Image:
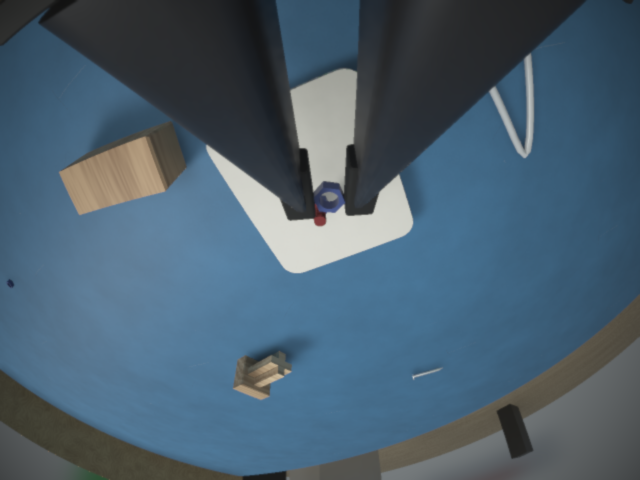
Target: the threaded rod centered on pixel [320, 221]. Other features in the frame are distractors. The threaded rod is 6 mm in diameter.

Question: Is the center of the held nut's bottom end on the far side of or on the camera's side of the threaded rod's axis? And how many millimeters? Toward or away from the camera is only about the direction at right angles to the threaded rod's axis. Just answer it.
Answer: Camera's side, 25.1 mm
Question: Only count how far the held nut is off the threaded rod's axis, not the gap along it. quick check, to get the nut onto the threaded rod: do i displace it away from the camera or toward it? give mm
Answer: away from the camera, 25.1 mm
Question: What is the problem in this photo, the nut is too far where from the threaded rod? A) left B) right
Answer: B
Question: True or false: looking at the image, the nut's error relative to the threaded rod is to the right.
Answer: True
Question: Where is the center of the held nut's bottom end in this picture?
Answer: (329, 193)
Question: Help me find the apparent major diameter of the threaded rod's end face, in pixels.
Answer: 13 px
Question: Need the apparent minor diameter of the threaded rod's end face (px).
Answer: 10 px
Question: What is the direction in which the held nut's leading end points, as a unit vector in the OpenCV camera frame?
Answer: [0.03, -0.64, 0.77]
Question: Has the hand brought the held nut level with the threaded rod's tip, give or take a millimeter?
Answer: No
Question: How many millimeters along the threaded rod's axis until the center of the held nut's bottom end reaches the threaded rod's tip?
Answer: 21.2 mm
